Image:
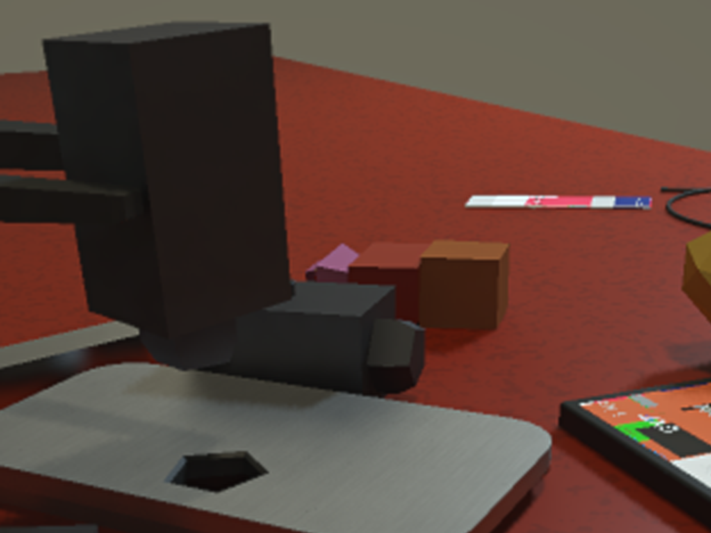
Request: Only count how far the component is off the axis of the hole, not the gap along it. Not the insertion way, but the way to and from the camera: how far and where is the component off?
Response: 2.9 mm too close to the camera
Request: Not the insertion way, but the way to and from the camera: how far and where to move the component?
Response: 2.9 mm farther from the camera
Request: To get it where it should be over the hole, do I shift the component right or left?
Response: right
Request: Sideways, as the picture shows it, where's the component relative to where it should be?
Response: Too far left
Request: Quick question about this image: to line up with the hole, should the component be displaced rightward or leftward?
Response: It should be displaced rightward.
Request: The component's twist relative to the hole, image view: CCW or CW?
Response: CW
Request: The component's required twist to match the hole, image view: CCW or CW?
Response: CCW
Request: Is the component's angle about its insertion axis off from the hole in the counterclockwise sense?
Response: No.
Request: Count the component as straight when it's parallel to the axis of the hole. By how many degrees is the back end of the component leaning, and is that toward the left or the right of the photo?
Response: 2°, toward the left.
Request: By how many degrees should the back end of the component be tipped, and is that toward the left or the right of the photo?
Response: 2°, toward the right.
